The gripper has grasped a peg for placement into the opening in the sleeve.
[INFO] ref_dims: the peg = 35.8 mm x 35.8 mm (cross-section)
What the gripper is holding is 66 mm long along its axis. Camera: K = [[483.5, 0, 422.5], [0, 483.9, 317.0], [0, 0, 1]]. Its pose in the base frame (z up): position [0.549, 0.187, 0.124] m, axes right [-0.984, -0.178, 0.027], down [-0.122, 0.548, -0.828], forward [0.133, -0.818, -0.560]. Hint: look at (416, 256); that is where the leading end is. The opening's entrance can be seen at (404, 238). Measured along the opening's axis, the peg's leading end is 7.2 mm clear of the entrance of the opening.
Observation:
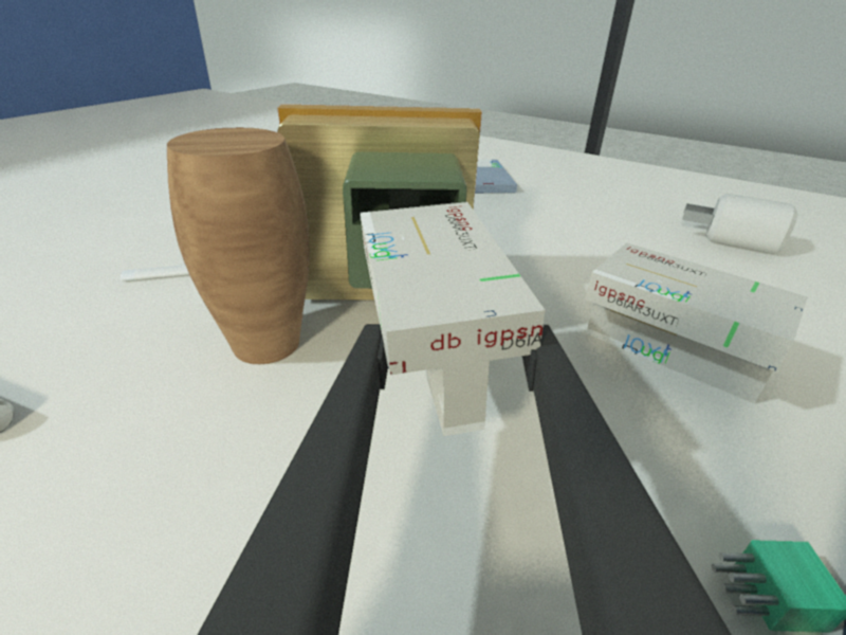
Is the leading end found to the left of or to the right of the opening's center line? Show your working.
Leading end at (416, 256), opening at (404, 238)
Gap along the axis ≈ 7.2 mm
Pushed straight in, it lands at (416, 247)
Its miss has a component of 11.3 px to the right
Scale that way ≈ 2.77 px/mm
Offset = 11.3 / 2.77 = 4.1 mm
Answer: Right

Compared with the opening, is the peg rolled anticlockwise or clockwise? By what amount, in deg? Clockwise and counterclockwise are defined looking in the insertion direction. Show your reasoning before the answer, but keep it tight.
Across its leading end, its midline runs from (365, 262) to (466, 250)
Matched to the opening, that would run from (365, 259) to (466, 253)
So it's rolled about 3° anticlockwise
Answer: Anticlockwise, 3°

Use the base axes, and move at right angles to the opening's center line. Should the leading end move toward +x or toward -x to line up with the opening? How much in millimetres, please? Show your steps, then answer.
Move to the right ≈ -4.1 mm, along [-0.98, -0.21, 0.04]
Move away from the viewer ≈ -3.5 mm, along [-0.04, -0.01, -1.00]
x: -4.1 × -0.98 + -3.5 × -0.04 = 4.2 mm
Answer: +x, 4.2 mm

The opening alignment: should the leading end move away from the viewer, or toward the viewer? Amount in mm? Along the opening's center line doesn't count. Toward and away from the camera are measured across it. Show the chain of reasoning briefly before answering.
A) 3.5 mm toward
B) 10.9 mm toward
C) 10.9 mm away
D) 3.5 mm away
Leading end at (416, 256), opening at (404, 238)
Gap along the axis ≈ 7.2 mm
Pushed straight in, it lands at (416, 247)
Its miss has a component of 8.8 px away from the viewer
Scale that way ≈ 2.53 px/mm
Offset = 8.8 / 2.53 = 3.5 mm
Answer: A

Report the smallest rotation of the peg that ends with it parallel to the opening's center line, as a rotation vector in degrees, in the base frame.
[0, 0, -9]

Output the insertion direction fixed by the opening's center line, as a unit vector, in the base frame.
[0.21, -0.98, 0.00]

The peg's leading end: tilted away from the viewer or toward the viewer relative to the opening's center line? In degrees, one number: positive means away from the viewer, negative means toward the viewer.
0

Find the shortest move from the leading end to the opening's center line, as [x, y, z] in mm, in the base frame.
[4.1, 0.9, 3.3]

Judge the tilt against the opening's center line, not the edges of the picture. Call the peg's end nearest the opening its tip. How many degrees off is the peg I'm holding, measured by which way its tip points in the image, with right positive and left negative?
-9°

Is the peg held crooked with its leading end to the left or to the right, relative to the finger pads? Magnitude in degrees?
Left, 13°
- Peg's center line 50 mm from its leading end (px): (449, 340)
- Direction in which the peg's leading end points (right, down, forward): [-0.19, -0.56, 0.81]
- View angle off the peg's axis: 29°
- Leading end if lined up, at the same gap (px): (404, 247)
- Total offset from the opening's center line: 5.4 mm
